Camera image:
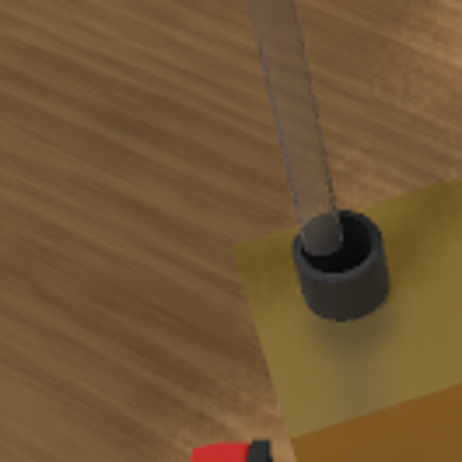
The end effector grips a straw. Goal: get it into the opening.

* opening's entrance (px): [337, 244]
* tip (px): [322, 240]
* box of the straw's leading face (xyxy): [302, 224, 342, 256]
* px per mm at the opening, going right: 6.3
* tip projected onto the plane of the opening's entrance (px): [322, 240]
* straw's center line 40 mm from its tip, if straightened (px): [282, 63]
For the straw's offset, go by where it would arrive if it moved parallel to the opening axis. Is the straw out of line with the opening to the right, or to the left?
left
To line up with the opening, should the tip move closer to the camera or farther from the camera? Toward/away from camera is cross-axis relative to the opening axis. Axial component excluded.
closer
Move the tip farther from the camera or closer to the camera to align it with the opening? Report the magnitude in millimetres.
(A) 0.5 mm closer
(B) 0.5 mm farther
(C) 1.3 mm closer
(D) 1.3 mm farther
C
